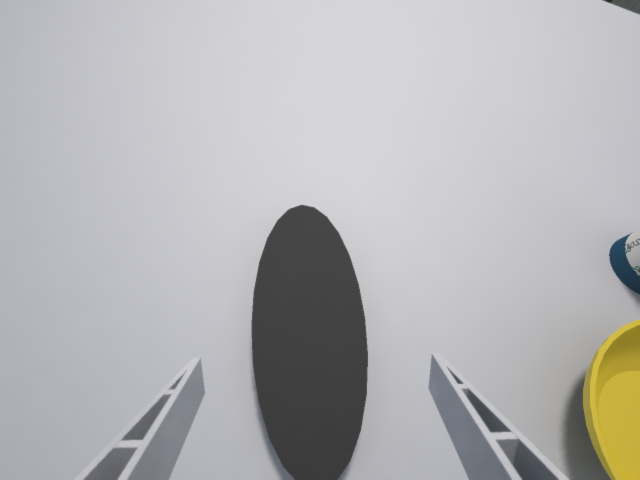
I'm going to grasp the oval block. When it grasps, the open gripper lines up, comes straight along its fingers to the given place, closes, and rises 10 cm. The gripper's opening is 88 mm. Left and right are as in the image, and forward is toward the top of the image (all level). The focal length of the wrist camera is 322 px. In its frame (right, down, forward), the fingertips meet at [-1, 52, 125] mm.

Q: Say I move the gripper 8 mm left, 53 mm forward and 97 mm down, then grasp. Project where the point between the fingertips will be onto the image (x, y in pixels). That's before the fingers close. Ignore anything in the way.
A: [306, 300]

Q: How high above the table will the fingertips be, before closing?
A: 9 mm

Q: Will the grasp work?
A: Yes.
